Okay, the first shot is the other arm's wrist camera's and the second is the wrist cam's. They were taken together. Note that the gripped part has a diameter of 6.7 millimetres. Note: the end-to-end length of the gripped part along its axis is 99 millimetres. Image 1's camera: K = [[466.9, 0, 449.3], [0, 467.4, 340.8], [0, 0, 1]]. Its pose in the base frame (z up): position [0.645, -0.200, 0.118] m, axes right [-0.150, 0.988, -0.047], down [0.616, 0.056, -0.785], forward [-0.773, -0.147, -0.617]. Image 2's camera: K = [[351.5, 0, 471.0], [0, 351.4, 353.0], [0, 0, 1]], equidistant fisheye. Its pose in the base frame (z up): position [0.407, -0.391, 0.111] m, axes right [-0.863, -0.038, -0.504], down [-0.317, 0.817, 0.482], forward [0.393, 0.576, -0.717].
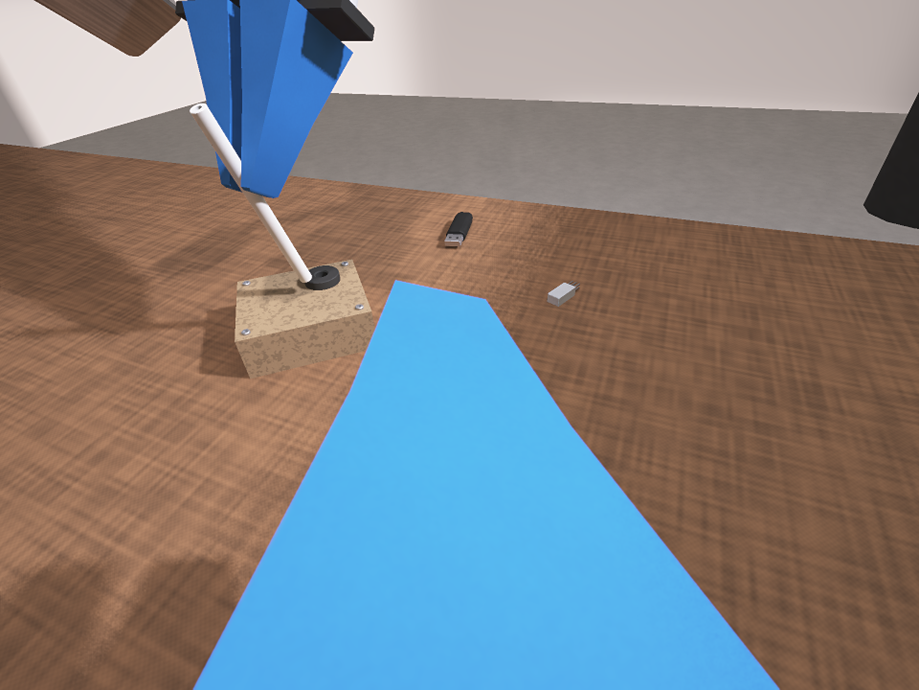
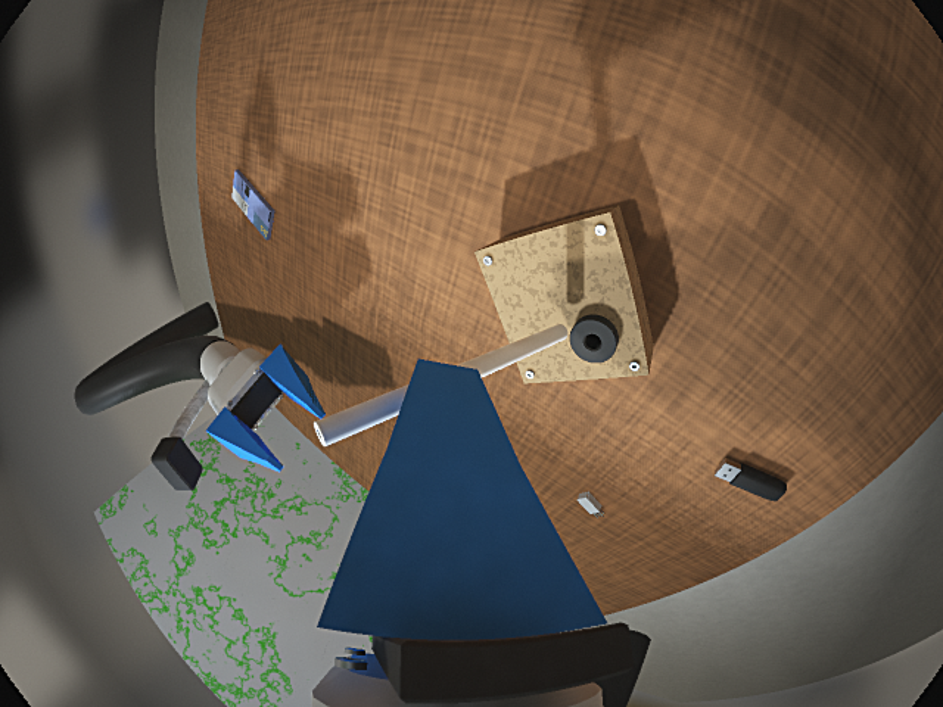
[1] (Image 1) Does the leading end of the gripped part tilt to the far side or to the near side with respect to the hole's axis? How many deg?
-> 15 deg to the far side
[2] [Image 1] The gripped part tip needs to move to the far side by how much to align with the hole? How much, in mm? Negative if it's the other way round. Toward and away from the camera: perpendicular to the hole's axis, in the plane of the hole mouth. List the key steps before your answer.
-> Image 1: leading end at (305, 278), hole at (321, 273)
Image 2: leading end at (561, 331), hole at (592, 342)
Let g be the gap along the axis, d the offset away from image 1's camera, and s the offset to the right in image 1
s ≈ -8.7 mm
In image 1 it looks -0.7 mm out along the axis: 0.88 g + 0.47 d + 0.01 s = -0.7
In image 2 it looks 2.0 mm out along the axis: 0.51 g - 0.53 d + 0.67 s = 2.0
Solving: g = 4.8 mm, d = -10.2 mm
Final answer: 10.2
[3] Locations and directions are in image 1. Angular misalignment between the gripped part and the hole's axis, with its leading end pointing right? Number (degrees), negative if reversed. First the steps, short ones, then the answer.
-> Leading end at (305, 278)
50 mm back along its center line: (261, 207)
If it were straight, that would be at (281, 189)
The difference has a component of 23.8 px left
At about 2.17 px/mm, that's 23.8 / 2.17 = 11.0 mm
Its rear end leans asin(11.0 / 50) = 13° that way, so its leading end points right
Final answer: 13
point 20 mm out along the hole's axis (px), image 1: (313, 242)
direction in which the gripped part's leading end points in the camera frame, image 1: [0.17, 0.55, 0.82]
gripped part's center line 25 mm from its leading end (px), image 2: (520, 349)
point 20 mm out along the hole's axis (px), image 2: (580, 367)
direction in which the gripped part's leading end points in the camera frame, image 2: [0.75, -0.29, 0.59]
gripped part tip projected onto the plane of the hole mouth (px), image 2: (564, 326)
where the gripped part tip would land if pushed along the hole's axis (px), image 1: (307, 285)
